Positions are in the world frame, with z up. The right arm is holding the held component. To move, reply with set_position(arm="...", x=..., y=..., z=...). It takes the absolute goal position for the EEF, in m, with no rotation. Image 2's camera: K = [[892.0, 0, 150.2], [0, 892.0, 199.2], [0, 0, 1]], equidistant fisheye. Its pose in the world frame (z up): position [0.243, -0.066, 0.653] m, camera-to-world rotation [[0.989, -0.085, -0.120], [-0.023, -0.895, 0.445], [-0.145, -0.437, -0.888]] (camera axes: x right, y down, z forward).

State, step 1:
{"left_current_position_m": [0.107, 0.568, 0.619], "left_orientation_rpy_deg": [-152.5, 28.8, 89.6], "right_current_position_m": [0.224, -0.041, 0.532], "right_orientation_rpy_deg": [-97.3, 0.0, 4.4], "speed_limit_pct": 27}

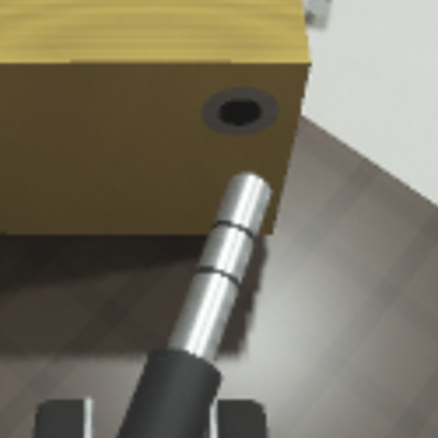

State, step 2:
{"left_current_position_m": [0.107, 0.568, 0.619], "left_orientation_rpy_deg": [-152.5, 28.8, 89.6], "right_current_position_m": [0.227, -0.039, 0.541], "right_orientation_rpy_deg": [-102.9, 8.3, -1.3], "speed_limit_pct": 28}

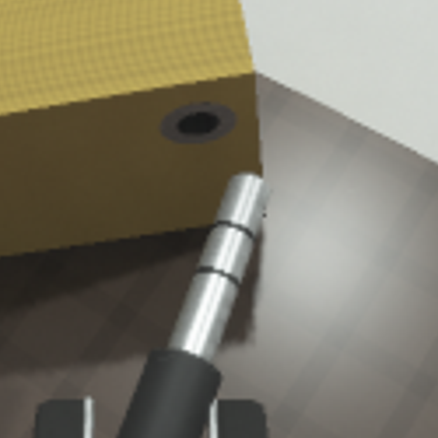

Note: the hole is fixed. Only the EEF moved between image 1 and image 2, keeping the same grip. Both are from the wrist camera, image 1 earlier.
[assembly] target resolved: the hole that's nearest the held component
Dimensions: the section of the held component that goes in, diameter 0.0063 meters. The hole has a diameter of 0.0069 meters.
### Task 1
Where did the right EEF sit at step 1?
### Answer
[0.224, -0.041, 0.532]
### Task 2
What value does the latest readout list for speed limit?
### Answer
28%
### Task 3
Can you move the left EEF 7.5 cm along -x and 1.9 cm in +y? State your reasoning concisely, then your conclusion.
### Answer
Now at [0.107, 0.568, 0.619]
Move by [-0.075, 0.019, 0.000]
x: 0.107 - 0.075 = 0.032
y: 0.568 + 0.019 = 0.587
z: 0.619 + 0.000 = 0.619
So: set_position(arm="left", x=0.032, y=0.587, z=0.619)
